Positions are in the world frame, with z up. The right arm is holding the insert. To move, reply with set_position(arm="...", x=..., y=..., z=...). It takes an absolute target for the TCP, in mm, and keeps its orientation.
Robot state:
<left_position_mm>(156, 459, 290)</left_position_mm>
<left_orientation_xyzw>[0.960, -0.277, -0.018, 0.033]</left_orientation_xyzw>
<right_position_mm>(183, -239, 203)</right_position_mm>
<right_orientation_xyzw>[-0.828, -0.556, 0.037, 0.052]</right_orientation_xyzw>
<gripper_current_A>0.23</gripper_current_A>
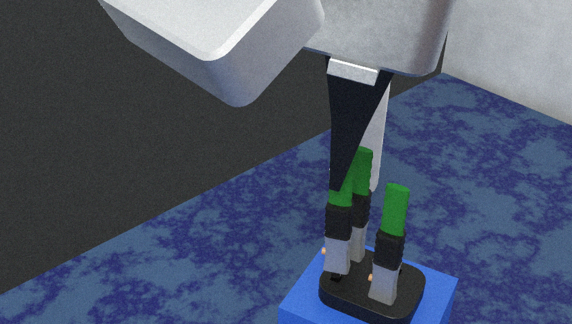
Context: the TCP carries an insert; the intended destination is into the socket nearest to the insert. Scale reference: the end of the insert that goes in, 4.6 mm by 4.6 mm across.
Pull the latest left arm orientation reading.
[0.960, -0.277, -0.018, 0.033]

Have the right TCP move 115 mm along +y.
set_position(arm="right", x=183, y=-124, z=203)
